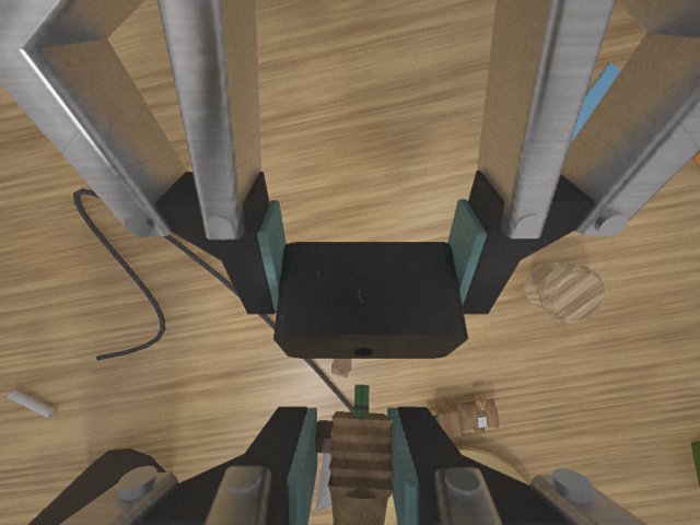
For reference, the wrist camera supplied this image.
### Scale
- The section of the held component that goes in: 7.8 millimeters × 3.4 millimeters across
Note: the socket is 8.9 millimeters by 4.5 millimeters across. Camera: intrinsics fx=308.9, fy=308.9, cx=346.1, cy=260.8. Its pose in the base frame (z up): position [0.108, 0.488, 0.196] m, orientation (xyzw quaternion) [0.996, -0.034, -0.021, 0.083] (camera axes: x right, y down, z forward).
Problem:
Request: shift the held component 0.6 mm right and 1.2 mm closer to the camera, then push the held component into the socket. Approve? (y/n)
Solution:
No. Tilt the held component's rear end 3° right and 6° closer to the camera, pivoting on its tip. Then make that move, and guide it straight in.
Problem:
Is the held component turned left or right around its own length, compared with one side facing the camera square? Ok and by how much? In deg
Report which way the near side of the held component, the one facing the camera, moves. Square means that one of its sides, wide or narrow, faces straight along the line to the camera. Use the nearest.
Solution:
2° right
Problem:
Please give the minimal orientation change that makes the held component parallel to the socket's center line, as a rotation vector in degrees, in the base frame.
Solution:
[-6, 2, 2]
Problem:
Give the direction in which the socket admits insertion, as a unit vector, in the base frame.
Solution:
[0.04, 0.78, -0.62]
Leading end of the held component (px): [361, 384]
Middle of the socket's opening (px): [363, 352]
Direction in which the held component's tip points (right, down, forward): [0.04, -0.92, 0.38]
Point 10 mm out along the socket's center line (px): [364, 396]
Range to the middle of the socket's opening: 7.9 cm
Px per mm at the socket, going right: 4.1
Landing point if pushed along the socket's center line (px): [361, 353]
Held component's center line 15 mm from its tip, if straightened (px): [363, 459]
